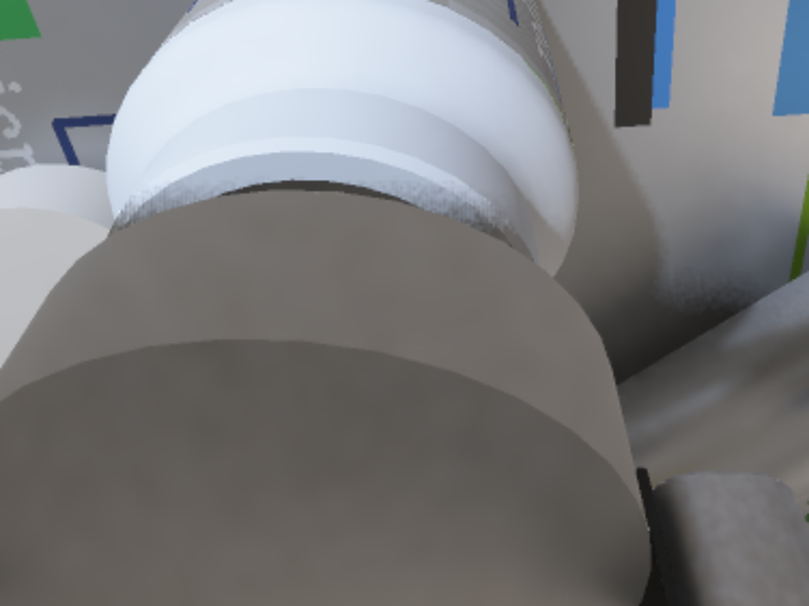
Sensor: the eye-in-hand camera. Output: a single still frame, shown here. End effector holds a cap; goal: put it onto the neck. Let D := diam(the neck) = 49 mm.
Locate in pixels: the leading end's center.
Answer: [325, 410]
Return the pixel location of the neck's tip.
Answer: [321, 323]
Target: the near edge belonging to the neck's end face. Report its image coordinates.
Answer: [350, 155]
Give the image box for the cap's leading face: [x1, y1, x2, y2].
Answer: [31, 187, 612, 562]
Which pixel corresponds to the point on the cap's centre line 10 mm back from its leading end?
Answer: [306, 523]
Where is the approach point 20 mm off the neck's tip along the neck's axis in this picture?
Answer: [282, 522]
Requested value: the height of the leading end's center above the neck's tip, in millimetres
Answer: 10.2 mm
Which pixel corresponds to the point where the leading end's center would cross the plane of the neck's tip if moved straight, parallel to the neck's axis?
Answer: [340, 321]
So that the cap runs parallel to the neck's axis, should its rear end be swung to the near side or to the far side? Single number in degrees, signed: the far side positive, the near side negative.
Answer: 0
